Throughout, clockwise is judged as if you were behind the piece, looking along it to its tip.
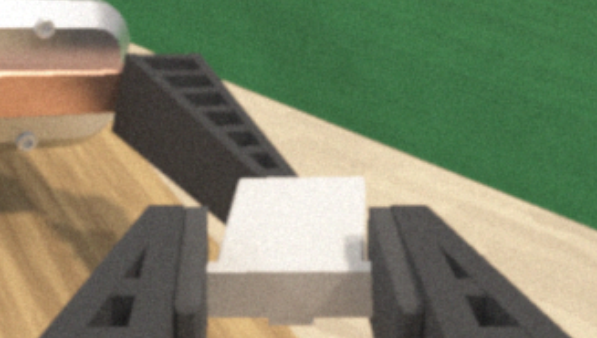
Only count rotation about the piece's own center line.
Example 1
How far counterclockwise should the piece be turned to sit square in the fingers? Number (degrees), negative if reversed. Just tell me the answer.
-4
